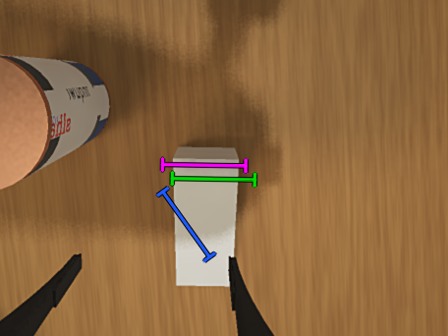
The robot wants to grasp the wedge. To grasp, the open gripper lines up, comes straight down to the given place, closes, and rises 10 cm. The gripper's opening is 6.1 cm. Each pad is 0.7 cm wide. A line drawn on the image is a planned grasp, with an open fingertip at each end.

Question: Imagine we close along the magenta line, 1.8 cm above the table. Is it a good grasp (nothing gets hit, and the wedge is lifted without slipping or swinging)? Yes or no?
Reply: Yes
